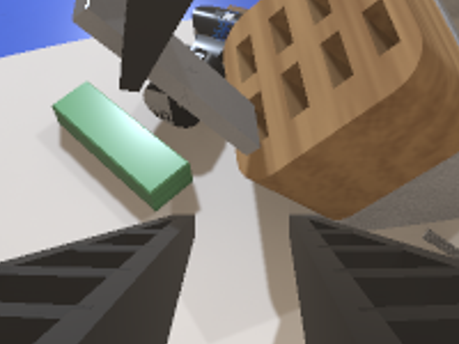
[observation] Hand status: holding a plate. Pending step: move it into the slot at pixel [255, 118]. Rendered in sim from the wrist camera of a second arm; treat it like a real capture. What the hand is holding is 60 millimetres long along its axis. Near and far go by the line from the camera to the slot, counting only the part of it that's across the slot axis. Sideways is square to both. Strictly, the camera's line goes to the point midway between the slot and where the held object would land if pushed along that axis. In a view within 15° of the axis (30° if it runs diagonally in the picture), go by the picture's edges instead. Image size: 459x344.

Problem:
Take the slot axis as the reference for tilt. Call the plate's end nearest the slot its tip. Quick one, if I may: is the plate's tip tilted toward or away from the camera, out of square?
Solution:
Away
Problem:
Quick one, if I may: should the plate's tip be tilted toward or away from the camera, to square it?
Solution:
Toward
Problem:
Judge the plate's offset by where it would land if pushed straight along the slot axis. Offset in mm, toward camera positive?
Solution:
8.3 mm
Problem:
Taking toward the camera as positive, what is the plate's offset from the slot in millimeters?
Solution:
8.3 mm
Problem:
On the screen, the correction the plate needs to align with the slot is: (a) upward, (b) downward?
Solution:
(a) upward
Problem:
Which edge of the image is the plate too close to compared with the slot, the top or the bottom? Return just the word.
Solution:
bottom
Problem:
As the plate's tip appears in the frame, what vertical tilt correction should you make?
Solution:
Tip tilted up
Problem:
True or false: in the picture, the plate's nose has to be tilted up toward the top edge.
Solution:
True
